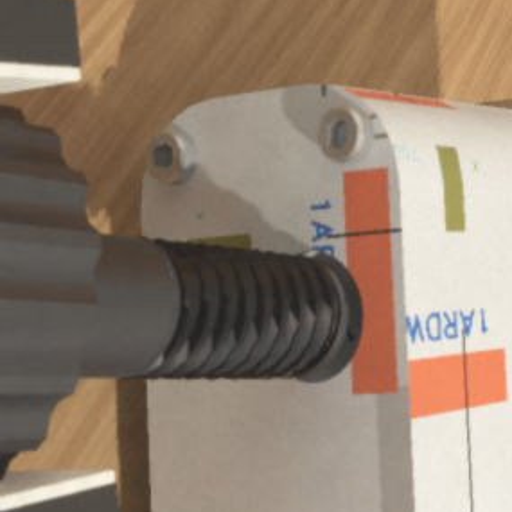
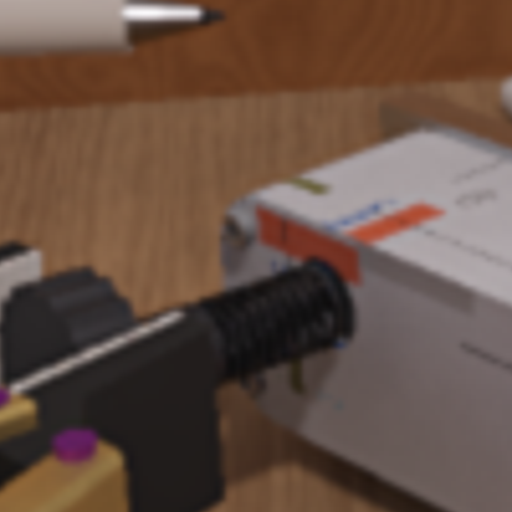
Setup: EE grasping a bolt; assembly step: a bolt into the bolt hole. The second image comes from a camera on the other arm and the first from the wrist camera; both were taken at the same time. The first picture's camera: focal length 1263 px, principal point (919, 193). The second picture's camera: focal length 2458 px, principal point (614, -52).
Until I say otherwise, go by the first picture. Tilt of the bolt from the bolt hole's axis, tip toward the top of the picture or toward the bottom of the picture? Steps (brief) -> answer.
Tip at (304, 317)
20 mm back along its center line: (105, 306)
If it were straight, that would be at (103, 333)
The difference has a component of 26.7 px toward the top of the picture
At about 12.39 px/mm, that's 26.7 / 12.39 = 2.2 mm
Its tail end leans asin(2.2 / 20) = 6° that way, so its tip points toward the bottom of the picture
Answer: down

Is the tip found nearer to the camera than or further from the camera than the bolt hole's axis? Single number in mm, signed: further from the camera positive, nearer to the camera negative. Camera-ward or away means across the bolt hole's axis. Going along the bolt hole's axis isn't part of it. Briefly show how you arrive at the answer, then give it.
The first picture: tip at (304, 317), bolt hole at (311, 316)
The second picture: tip at (320, 305), bolt hole at (324, 302)
Let g be the gap along the axis, d the offset away from the first picture's camera, and s the offset downward in the first picture
s ≈ 0.0 mm
In the first picture it looks 0.6 mm out along the axis: 0.72 g + 0.69 d = 0.6
In the second picture it looks 0.1 mm across the axis (down is positive): 0.86 d + 0.51 s = 0.1
Solving: g = 0.7 mm, d = 0.1 mm
Answer: +0.1
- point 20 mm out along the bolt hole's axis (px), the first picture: (113, 332)
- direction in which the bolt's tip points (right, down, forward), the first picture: [0.35, 0.14, 0.93]
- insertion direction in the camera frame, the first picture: [0.35, 0.03, 0.94]
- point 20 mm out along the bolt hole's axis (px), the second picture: (203, 354)
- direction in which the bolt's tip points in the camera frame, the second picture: [0.77, -0.20, 0.61]
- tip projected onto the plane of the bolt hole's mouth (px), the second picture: (324, 303)
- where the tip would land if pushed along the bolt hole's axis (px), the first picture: (310, 316)
